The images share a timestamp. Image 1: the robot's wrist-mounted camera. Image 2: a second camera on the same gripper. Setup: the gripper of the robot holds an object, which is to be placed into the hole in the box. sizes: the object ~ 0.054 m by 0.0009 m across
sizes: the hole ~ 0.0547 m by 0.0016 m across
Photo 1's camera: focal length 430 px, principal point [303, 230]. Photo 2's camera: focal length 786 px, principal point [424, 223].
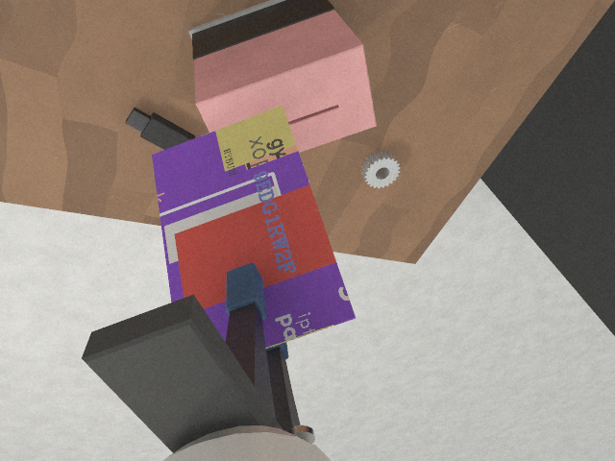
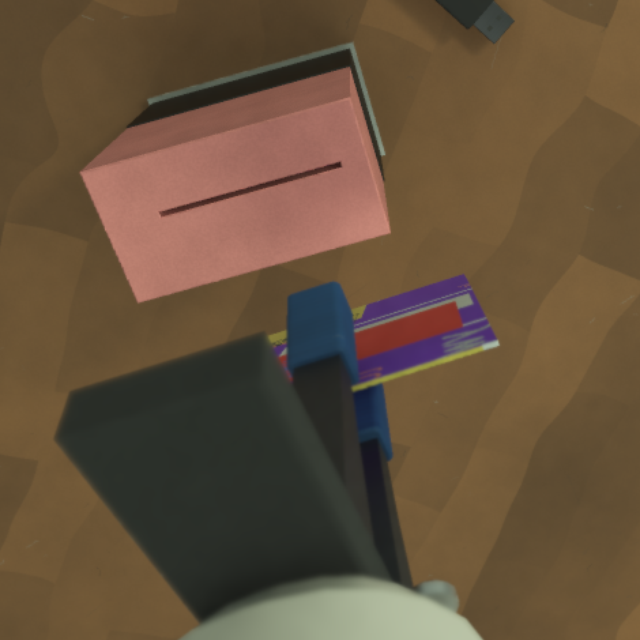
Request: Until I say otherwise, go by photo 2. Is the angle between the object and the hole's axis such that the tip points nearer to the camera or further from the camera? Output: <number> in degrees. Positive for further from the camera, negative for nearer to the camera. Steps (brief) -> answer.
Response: If it were straight, the object would be seen about 27° from end-on
It's seen about 10° from end-on
Its tail end leans 27 - 10 = 17° nearer to the camera, so its tip points further from the camera
Answer: 17

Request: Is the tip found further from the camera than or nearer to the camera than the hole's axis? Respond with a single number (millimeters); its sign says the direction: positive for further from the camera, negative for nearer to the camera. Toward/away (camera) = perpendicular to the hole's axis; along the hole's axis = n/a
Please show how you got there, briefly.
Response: Photo 2: tip at [365, 306], hole at [250, 190]
Photo 1: tip at [216, 130], hole at [285, 124]
Let g be the gap along the axis, d the offset away from photo 2's camera, and s the offset to the right in photo 2
s ≈ 35.3 mm
In photo 2 it looks 18.4 mm out along the axis: 0.33 g + 0.92 d - 0.21 s = 18.4
In photo 1 it looks -6.4 mm out along the axis: 0.5 g - 0.79 d - 0.36 s = -6.4
Solving: g = 36.3 mm, d = 15.0 mm
Answer: 15.0

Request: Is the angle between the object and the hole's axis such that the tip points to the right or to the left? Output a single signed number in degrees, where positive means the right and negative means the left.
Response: 7

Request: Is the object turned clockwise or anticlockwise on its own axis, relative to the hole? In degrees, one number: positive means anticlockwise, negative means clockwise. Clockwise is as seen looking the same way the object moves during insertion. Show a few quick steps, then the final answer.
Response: Across its tip, its midline runs from [272, 336] to [459, 276]
Matched to the hole, that would run from [271, 332] to [460, 280]
So it's rolled about 2° anticlockwise
Answer: 2

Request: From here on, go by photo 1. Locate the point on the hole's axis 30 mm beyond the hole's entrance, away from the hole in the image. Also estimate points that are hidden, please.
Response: [297, 158]

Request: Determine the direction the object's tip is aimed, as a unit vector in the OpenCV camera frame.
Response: [-0.27, -0.84, 0.47]

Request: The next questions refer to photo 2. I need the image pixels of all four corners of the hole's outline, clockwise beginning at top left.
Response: [161, 212], [337, 163], [339, 168], [163, 216]

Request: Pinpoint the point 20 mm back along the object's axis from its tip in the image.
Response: [360, 320]

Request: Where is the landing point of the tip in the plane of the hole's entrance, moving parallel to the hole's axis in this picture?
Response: [363, 252]

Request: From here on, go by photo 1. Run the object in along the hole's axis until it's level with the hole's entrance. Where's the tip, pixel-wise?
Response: [212, 89]
